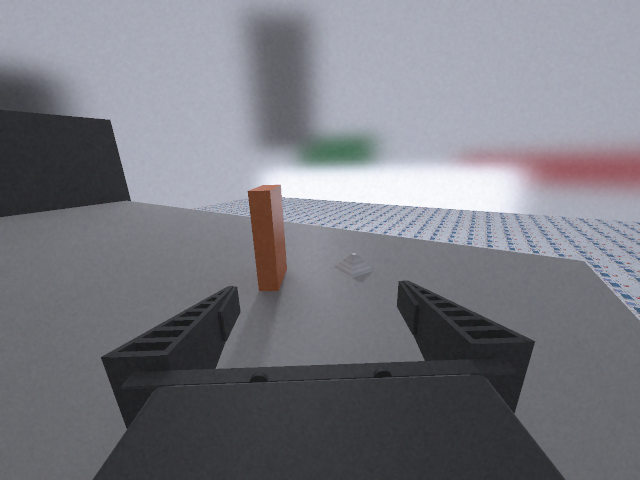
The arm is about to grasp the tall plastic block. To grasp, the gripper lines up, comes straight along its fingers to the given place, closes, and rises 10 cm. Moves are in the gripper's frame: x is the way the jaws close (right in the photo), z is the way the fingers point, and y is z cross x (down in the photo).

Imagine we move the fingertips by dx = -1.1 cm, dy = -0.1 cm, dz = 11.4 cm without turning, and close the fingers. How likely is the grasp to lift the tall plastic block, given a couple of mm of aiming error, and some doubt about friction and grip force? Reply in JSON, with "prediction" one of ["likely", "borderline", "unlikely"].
{"prediction": "borderline"}

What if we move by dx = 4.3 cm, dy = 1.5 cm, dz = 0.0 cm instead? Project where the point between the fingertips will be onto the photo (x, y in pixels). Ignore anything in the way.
(397, 317)

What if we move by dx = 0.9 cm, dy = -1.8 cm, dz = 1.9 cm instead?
(332, 252)

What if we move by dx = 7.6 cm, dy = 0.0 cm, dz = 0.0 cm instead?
(460, 291)

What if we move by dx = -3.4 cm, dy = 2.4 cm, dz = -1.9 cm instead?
(250, 362)
